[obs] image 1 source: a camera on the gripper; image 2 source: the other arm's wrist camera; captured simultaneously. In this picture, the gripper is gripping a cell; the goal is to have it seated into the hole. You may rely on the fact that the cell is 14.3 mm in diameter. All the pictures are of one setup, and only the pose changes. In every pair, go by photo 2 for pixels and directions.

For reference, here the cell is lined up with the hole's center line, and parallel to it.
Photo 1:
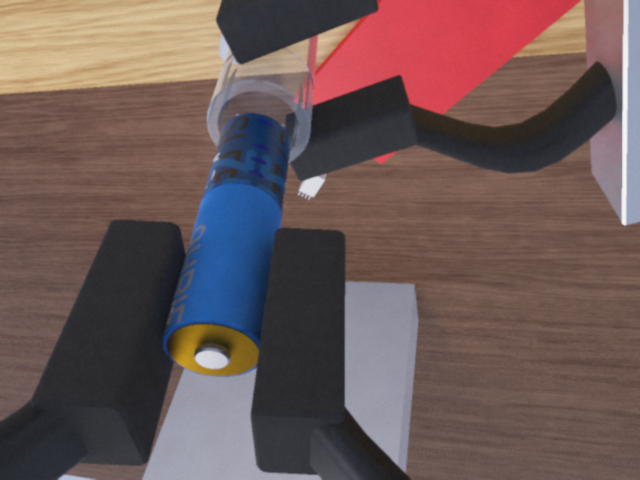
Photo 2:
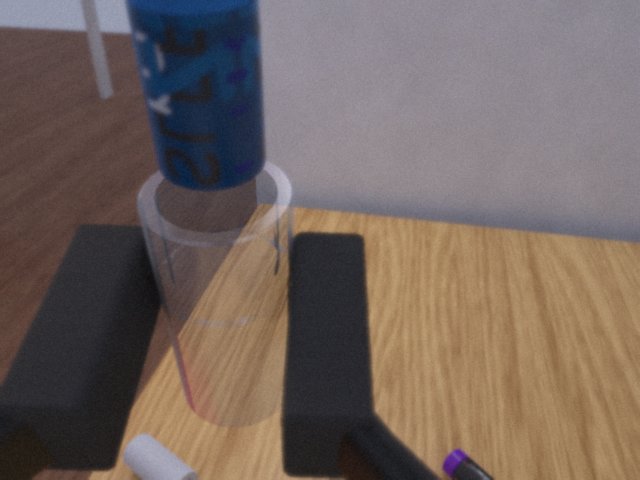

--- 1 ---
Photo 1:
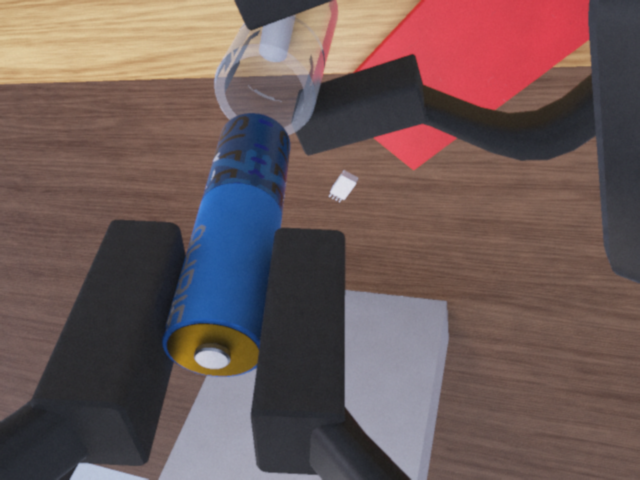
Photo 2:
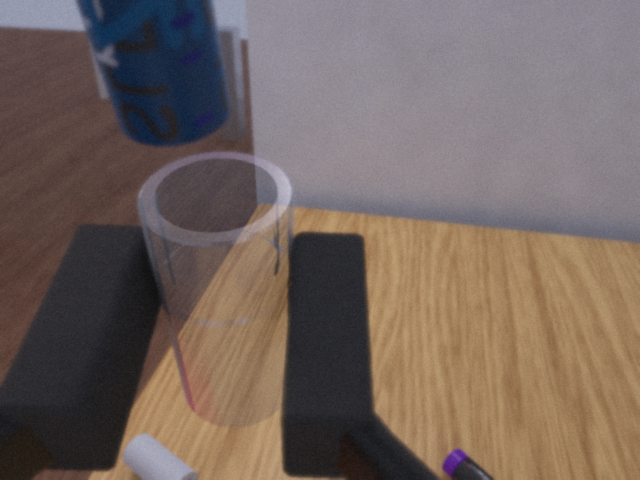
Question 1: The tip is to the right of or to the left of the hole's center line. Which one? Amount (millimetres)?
left, 3.9 mm

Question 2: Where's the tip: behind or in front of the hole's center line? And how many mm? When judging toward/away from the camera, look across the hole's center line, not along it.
behind, 2.6 mm
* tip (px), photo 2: (176, 115)
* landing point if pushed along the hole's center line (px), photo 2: (187, 184)
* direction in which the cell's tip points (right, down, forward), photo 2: [0.03, 0.68, 0.73]
